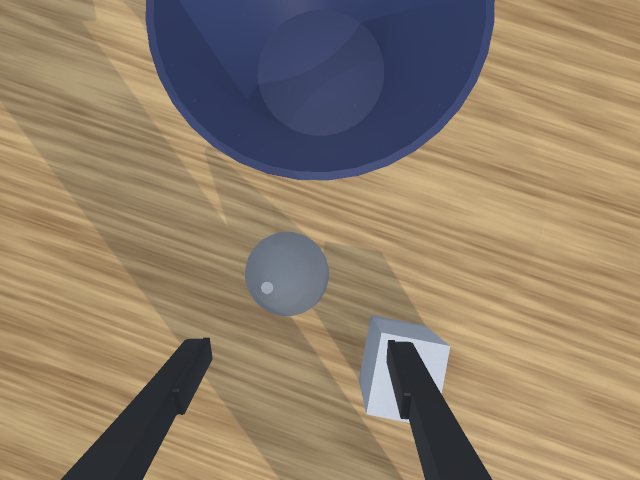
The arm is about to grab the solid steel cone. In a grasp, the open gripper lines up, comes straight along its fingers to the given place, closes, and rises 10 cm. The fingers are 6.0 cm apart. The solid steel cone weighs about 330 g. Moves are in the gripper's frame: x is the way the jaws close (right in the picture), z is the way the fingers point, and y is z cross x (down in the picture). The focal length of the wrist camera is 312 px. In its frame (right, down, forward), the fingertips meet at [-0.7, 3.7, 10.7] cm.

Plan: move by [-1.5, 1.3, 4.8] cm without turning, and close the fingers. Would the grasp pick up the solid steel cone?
No.

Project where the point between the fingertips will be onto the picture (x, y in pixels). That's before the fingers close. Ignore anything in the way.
[279, 306]

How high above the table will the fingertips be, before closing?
2.7 cm
